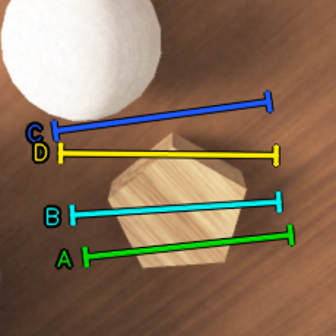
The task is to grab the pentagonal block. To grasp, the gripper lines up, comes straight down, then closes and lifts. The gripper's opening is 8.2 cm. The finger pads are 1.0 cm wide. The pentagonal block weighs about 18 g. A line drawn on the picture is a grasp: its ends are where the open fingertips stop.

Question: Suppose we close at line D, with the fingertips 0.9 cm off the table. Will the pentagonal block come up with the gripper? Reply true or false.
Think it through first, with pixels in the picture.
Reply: Open fingertips: [60, 153] and [276, 155]
Way in: clear.
The fingers overlap it by 0.8 cm from their tips.
They meet a corner or a slope.
That's too steep for friction to hold.
Answer: false
